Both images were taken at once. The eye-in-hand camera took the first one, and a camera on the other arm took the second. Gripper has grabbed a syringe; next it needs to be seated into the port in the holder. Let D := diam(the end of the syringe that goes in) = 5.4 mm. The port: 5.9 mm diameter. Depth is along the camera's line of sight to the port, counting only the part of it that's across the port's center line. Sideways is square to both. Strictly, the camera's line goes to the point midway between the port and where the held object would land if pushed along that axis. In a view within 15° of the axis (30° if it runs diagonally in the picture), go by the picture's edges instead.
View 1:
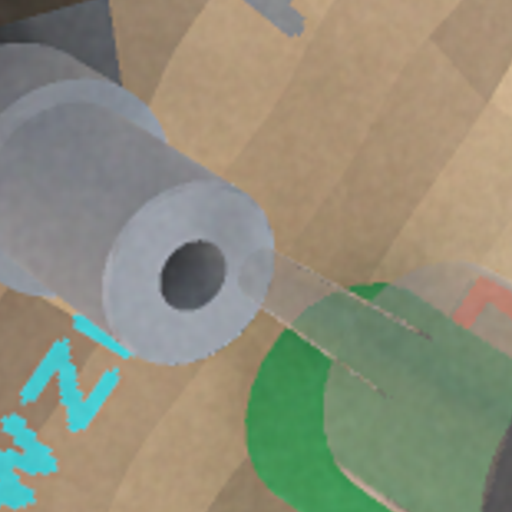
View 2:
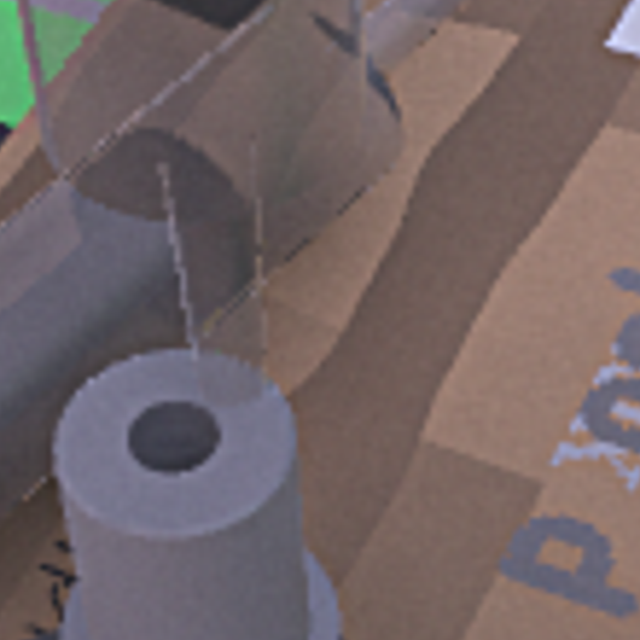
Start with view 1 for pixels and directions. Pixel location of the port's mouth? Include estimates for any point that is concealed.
[193, 275]
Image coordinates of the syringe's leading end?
[261, 274]
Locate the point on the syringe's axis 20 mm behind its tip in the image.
[407, 366]
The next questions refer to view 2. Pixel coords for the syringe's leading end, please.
[231, 380]
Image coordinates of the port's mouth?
[173, 436]
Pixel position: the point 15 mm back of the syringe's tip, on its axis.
[212, 207]
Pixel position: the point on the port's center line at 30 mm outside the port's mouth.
[124, 83]
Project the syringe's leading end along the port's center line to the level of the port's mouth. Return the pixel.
[235, 415]
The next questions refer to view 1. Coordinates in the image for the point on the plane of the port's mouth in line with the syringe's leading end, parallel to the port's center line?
[239, 259]
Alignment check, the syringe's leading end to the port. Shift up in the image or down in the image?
Down
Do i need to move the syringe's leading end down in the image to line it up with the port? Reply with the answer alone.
Yes
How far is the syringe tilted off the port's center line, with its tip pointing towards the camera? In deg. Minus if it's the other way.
-1
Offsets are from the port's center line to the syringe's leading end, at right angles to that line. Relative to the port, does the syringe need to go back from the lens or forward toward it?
Forward toward the lens, 2.8 mm.
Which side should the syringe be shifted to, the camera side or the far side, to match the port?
The camera side, 2.8 mm.
